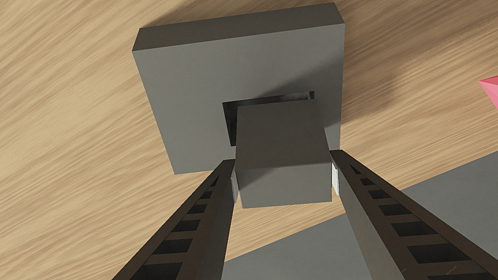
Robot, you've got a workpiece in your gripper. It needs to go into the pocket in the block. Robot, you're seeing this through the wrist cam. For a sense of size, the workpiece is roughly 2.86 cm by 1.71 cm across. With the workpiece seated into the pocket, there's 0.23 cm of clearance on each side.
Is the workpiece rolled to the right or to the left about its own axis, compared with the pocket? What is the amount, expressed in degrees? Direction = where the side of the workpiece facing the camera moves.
0 degrees

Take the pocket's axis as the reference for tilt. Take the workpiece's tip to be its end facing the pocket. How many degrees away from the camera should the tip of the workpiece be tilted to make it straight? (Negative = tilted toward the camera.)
-3°

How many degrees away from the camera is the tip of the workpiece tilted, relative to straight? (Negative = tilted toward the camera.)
3°

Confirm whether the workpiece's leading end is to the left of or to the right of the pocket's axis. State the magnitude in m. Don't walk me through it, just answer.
right, 0.0030 m

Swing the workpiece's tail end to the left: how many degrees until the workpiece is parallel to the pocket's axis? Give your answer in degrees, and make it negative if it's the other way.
-2

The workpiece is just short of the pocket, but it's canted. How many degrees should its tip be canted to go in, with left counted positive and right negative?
+2°

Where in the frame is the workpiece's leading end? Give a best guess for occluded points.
(278, 121)

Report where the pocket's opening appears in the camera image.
(270, 120)

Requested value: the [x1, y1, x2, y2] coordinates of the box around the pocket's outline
[222, 90, 314, 146]

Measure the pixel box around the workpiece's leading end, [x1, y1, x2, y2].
[237, 98, 317, 142]

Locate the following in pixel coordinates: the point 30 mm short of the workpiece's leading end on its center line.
(284, 177)

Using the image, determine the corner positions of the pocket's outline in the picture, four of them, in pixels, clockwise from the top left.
(222, 102), (314, 90), (314, 136), (230, 146)

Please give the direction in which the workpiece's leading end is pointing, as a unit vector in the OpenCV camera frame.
[0.00, -0.62, 0.78]

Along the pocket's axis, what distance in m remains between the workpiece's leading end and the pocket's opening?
0.0012 m

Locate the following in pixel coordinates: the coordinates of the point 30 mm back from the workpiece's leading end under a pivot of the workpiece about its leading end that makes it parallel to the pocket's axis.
(288, 180)

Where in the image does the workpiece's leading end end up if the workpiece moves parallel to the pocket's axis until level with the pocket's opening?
(278, 119)
